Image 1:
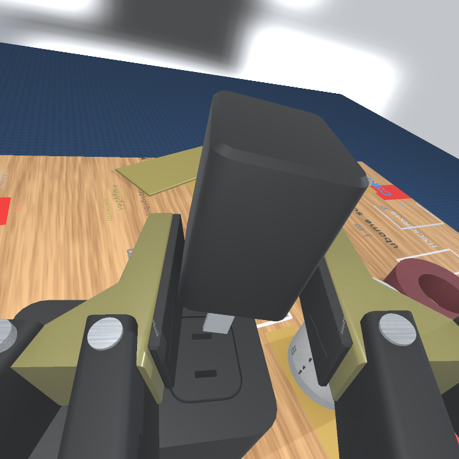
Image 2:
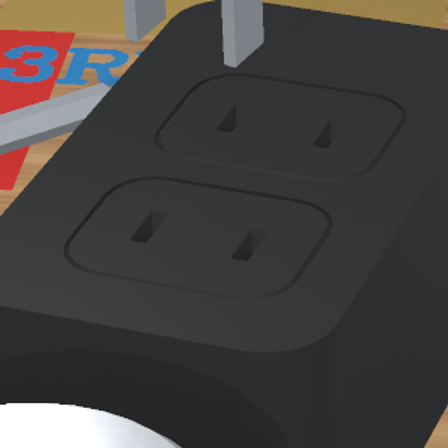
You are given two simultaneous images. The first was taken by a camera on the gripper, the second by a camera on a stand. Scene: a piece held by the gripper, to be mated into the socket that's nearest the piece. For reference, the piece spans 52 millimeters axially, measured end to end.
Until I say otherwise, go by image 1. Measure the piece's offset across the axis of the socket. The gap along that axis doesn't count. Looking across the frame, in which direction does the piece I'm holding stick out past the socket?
To the left.
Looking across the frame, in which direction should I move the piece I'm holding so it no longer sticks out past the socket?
To the right.
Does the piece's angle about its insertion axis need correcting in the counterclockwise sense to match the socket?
Yes.
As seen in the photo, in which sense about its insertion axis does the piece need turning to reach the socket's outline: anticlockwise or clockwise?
anticlockwise
